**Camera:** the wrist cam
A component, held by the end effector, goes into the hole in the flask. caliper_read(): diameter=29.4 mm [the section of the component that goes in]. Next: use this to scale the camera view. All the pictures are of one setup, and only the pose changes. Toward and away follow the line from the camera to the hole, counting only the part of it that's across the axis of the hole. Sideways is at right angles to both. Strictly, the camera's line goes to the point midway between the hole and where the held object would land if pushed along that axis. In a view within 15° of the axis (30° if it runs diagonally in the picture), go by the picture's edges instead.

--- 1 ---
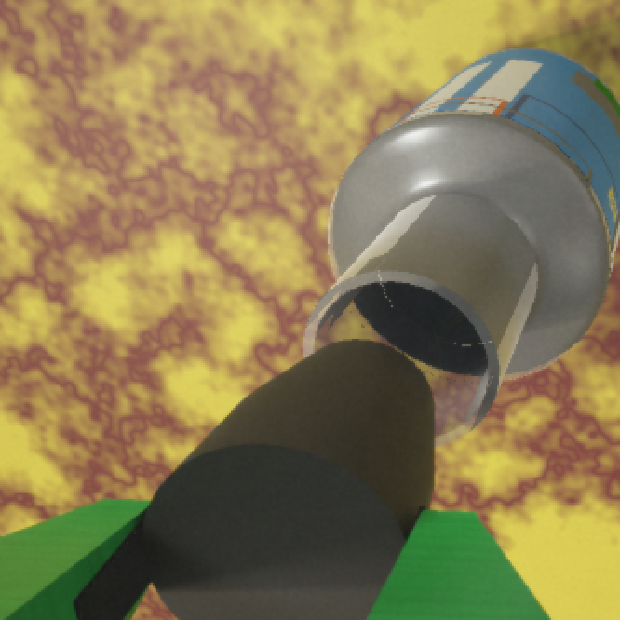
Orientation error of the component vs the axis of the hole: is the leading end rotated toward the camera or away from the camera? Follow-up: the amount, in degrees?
away, 5°
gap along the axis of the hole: 13 mm

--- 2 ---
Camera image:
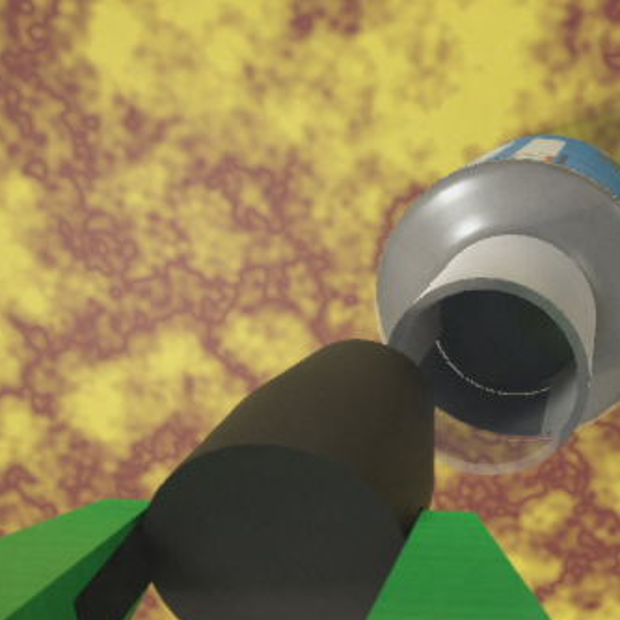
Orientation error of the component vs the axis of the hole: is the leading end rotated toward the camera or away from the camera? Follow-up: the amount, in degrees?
toward, 6°
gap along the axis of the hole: 7 mm

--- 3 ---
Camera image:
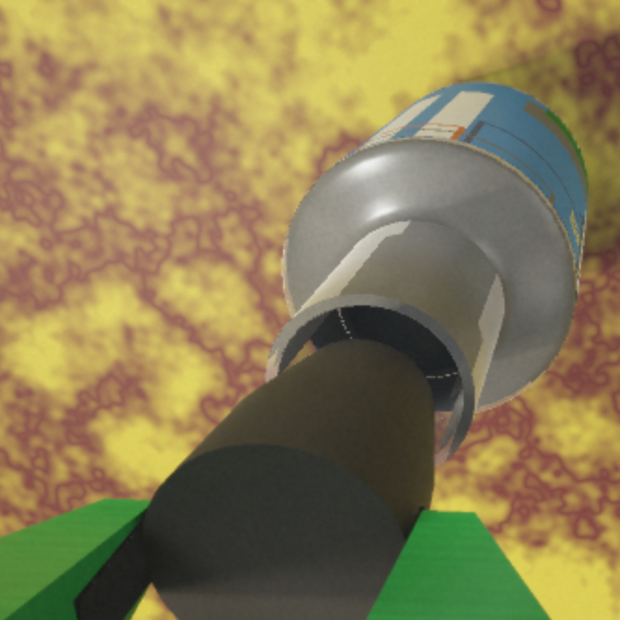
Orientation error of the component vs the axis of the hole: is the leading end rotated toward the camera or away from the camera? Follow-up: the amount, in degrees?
0°
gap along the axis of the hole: 4 mm

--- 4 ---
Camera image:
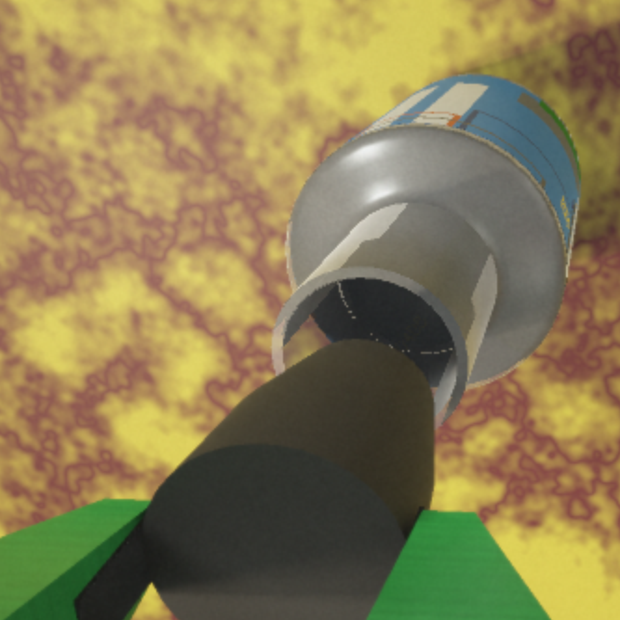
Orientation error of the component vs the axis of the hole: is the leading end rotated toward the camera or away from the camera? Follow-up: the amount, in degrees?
0°
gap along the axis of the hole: 15 mm

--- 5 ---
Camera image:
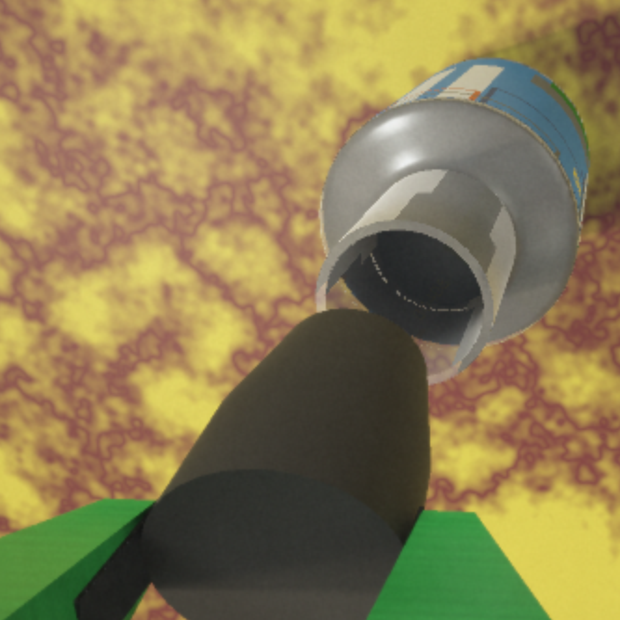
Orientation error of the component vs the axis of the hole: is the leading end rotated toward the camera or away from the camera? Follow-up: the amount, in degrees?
toward, 9°
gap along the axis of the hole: 34 mm

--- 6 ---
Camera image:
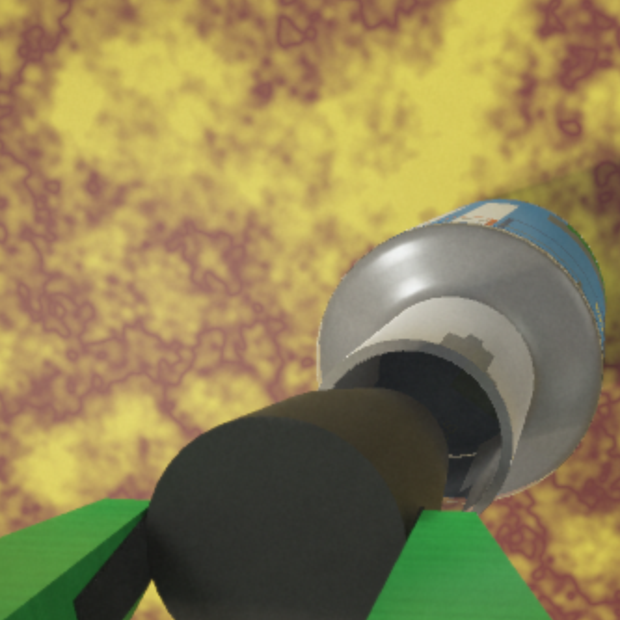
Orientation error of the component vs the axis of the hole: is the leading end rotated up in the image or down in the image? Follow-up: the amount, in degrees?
down, 4°
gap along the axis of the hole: 4 mm
